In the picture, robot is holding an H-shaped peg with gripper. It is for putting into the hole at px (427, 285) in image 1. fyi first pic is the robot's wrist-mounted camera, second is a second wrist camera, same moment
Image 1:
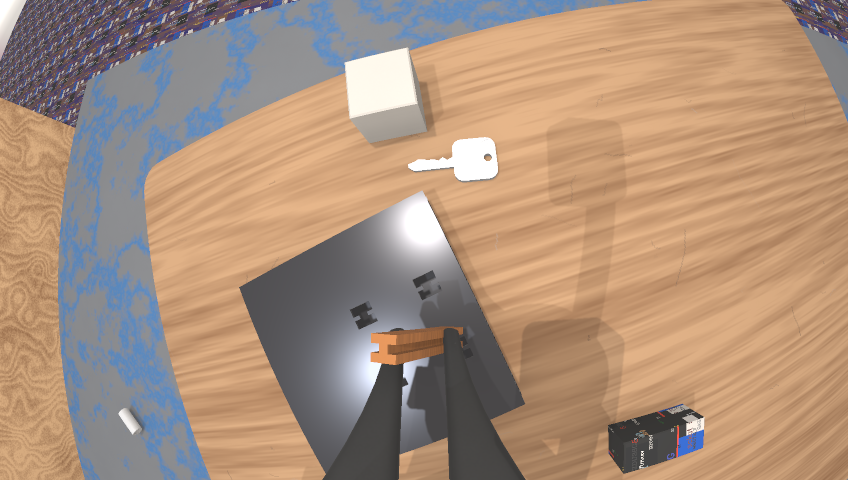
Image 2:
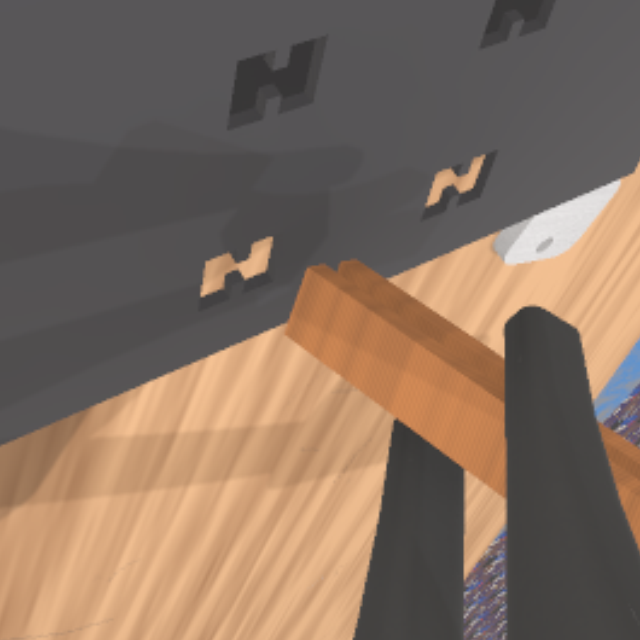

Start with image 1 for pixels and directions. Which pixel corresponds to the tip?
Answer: x=453, y=337

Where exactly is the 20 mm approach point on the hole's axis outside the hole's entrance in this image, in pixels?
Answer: x=420, y=286

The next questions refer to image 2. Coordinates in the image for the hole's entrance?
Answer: x=459, y=185

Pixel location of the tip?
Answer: x=320, y=295

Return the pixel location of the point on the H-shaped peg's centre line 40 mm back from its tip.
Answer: x=584, y=482

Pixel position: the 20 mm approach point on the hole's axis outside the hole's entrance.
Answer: x=547, y=297

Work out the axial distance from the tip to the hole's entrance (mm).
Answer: 6.5 mm

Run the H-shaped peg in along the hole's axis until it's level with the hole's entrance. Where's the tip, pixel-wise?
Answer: x=294, y=256

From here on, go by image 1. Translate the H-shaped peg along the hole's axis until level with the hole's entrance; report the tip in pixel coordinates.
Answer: x=453, y=334

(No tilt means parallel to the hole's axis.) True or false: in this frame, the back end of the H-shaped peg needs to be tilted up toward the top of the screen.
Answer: False

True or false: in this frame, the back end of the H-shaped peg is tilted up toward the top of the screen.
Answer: True

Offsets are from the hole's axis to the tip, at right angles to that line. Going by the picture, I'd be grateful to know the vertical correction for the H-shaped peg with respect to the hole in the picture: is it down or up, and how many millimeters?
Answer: Up, 22.3 mm

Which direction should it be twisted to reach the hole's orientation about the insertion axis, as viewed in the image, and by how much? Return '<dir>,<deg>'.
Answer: counterclockwise,26
